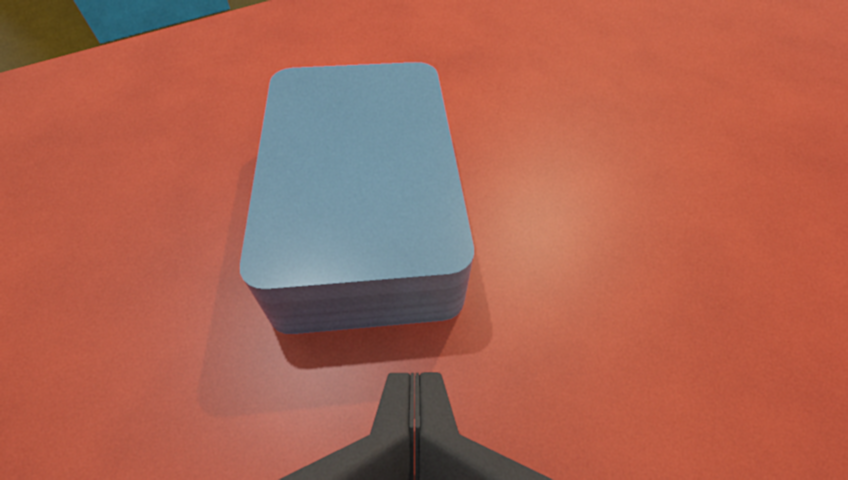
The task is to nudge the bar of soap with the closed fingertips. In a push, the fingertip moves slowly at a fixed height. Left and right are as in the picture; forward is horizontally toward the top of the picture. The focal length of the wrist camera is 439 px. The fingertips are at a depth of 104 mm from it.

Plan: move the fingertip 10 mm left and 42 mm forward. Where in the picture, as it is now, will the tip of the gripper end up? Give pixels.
(380, 268)

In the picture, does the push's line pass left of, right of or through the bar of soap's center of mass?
Through it

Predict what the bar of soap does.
It slides along with almost no turn.

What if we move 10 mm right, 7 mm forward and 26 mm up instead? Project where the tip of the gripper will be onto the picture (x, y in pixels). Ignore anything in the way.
(463, 349)

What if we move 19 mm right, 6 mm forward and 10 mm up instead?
(498, 380)
